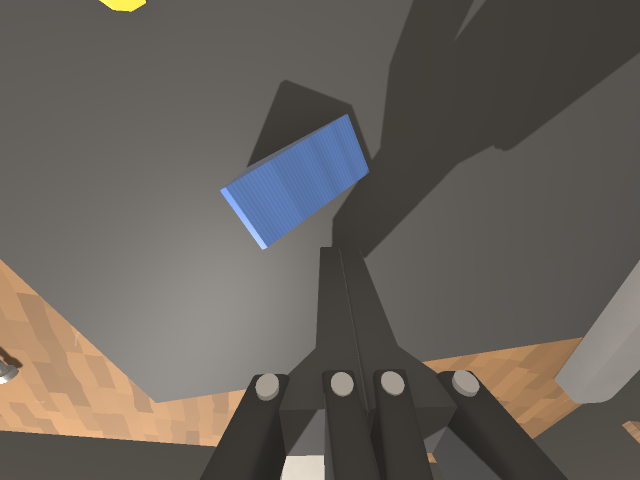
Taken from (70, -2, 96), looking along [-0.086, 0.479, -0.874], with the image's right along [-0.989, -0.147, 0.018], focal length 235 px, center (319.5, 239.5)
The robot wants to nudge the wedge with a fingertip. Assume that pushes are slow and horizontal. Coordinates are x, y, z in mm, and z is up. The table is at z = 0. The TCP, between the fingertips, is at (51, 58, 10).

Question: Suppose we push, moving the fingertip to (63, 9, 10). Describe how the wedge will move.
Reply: It slides, and turns counterclockwise by about 55° (seen from above).

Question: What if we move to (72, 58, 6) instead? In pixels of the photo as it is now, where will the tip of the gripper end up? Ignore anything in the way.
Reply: (292, 256)
